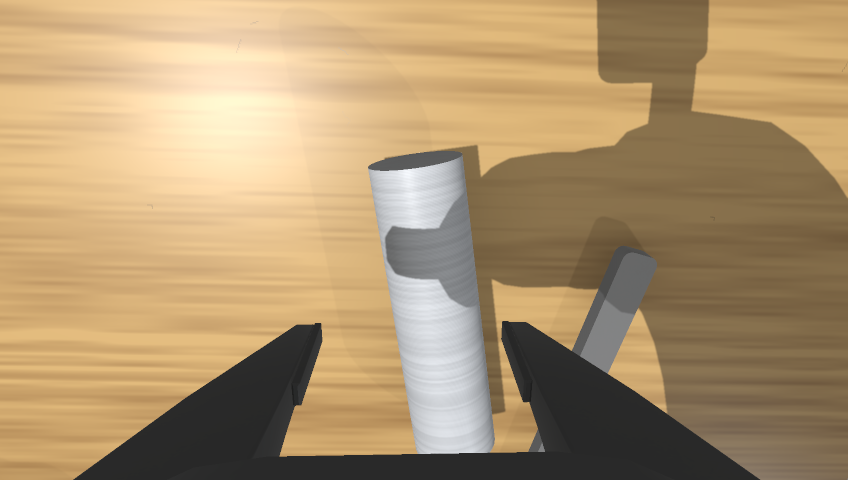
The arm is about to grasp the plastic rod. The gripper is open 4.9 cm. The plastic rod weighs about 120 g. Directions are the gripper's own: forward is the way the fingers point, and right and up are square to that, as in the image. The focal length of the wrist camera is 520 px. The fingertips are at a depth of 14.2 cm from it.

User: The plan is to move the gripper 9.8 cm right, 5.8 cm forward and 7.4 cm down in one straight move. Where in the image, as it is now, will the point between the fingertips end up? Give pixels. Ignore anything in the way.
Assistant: (641, 420)

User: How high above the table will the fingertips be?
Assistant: 3.2 cm

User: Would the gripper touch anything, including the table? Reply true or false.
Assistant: false

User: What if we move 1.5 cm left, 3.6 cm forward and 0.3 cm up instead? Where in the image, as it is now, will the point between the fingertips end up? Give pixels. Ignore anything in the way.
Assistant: (368, 273)

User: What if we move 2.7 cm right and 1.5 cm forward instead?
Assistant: (500, 306)

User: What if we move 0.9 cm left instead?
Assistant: (378, 331)

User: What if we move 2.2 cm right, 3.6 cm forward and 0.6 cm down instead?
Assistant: (475, 297)

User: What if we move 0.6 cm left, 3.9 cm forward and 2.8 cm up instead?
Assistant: (392, 200)

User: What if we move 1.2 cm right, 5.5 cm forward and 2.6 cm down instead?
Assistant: (443, 324)

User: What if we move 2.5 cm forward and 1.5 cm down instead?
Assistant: (412, 335)

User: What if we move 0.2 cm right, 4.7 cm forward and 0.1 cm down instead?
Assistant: (417, 272)
